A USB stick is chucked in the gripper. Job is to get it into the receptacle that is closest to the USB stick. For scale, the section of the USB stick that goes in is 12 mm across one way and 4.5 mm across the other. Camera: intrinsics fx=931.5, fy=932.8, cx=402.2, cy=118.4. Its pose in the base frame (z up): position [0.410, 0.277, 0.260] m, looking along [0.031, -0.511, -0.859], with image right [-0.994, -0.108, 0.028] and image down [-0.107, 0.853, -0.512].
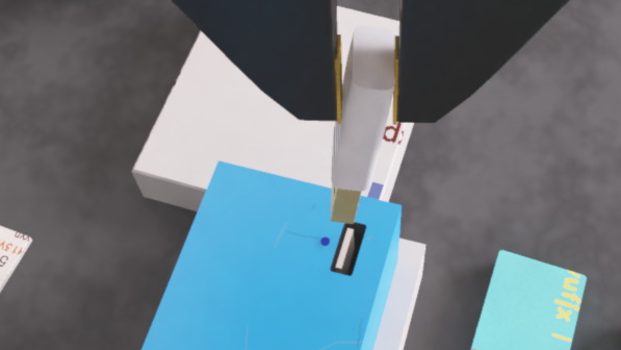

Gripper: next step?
Swing the USB stick's back end 10 degrees left and 10 degrees closer to the camera, pivoting on its lower end. Twist it 14 degrees clockwise, as seen from its back end. Move the USB stick 0.6 mm right and 1.9 mm farther from the camera. Then slide it straight in.

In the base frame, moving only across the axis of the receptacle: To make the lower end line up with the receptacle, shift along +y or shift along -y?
-y

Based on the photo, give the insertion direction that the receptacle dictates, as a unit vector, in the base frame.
[0.00, 0.00, -1.00]

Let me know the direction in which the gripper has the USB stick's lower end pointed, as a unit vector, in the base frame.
[0.13, 0.21, -0.97]

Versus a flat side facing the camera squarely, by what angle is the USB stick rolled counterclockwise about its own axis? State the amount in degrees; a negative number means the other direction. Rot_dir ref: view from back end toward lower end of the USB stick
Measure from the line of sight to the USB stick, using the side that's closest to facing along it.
8

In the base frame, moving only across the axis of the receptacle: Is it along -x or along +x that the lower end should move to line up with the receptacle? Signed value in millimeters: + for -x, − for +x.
0.2
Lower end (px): [342, 198]
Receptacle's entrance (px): [348, 247]
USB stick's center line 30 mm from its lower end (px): [366, 92]
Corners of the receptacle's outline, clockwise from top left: [345, 219], [367, 225], [351, 276], [329, 270]
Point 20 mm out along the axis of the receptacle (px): [346, 208]
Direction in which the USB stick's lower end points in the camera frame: [-0.18, 0.66, 0.73]
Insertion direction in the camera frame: [-0.03, 0.51, 0.86]
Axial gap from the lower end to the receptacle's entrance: 28.8 mm
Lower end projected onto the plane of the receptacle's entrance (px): [346, 255]
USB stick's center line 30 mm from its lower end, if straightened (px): [338, 118]
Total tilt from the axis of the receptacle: 14 degrees
